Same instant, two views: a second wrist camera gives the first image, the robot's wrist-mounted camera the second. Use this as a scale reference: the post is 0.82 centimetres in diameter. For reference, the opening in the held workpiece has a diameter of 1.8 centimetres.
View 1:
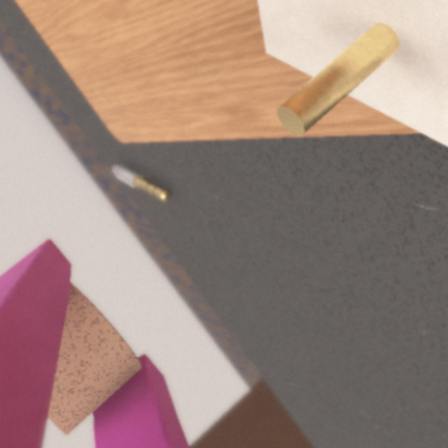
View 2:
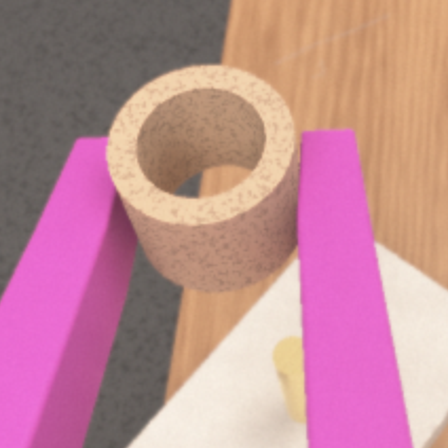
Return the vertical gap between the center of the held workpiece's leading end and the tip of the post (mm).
62.0
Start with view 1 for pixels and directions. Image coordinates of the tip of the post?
[290, 121]
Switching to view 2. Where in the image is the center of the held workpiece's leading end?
[222, 216]
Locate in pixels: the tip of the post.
[292, 355]
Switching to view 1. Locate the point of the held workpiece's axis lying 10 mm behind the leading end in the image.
[67, 353]
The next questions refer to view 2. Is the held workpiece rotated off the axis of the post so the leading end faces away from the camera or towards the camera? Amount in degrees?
0 degrees
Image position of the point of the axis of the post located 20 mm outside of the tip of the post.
[283, 315]
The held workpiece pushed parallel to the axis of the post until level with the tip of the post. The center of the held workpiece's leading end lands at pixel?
[265, 362]
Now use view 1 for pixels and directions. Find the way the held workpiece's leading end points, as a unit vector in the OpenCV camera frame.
[0.75, -0.66, 0.12]
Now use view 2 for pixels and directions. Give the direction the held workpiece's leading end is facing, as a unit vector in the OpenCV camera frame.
[0.04, 0.55, 0.83]
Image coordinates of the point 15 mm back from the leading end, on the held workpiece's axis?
[208, 165]
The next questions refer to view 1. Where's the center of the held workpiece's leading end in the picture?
[102, 322]
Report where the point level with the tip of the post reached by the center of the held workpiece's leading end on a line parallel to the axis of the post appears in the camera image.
[306, 140]
